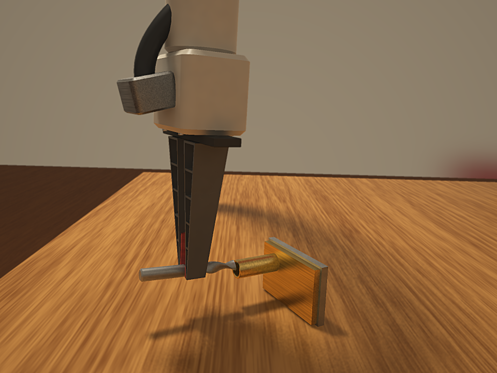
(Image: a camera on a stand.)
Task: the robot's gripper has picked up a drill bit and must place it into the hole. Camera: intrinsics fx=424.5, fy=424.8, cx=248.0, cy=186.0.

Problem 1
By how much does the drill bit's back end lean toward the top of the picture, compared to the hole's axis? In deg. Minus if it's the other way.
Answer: 4
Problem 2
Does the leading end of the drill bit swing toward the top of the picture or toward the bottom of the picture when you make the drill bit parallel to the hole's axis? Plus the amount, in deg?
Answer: 4° up
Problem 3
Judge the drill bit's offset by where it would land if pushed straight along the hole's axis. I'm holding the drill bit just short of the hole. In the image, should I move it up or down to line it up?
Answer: down
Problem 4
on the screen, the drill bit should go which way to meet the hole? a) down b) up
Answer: a
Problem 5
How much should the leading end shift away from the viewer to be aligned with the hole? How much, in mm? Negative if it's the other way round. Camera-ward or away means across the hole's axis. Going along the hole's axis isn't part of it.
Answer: 2
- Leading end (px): (234, 265)
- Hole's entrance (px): (235, 269)
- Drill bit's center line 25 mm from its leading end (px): (206, 268)
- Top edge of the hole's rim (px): (234, 262)
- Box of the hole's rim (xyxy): [232, 262, 239, 276]
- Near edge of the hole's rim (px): (238, 268)
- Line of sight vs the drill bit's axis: 64°
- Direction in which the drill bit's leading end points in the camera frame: [0.88, -0.01, 0.48]
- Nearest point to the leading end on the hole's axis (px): (233, 269)
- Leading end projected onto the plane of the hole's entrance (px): (236, 264)
